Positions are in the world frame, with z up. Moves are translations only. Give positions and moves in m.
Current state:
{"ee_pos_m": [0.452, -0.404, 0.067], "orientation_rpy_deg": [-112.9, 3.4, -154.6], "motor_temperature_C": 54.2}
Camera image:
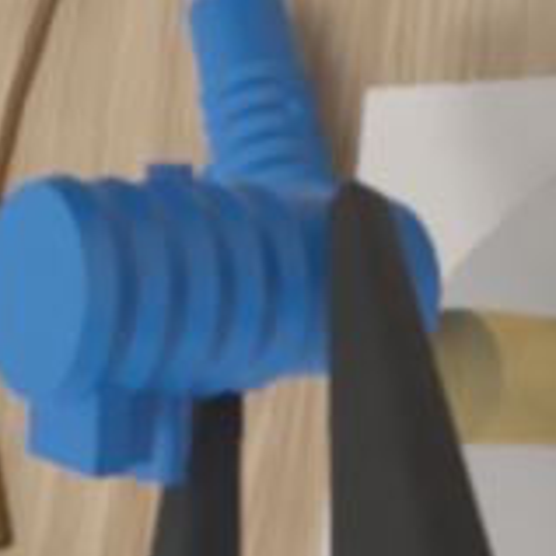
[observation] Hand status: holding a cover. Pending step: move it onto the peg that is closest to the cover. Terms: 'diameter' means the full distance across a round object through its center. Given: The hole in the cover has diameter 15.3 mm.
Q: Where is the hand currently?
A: [0.452, -0.404, 0.067]

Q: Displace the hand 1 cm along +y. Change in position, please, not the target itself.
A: [0.000, 0.010, 0.000]

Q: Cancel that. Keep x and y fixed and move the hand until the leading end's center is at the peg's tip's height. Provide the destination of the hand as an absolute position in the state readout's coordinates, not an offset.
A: [0.452, -0.404, 0.063]
